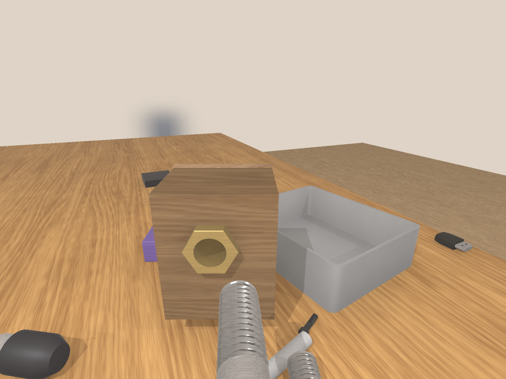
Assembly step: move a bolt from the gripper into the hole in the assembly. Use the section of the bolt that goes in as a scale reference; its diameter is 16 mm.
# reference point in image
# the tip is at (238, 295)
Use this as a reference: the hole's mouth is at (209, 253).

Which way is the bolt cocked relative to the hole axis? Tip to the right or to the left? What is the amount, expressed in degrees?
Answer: 4 degrees left
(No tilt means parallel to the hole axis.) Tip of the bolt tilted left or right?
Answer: Left
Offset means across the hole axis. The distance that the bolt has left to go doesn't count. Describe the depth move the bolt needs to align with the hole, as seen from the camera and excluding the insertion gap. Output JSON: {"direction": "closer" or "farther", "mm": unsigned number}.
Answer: {"direction": "farther", "mm": 4}
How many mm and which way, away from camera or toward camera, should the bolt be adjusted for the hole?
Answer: 4 mm away from the camera.
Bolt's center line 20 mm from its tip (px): (240, 333)
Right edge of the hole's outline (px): (226, 255)
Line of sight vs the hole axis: 33 degrees
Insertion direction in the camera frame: [0.00, -0.35, 0.94]
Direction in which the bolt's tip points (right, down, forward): [-0.08, -0.33, 0.94]
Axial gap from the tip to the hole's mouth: 34 mm
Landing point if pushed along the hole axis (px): (241, 251)
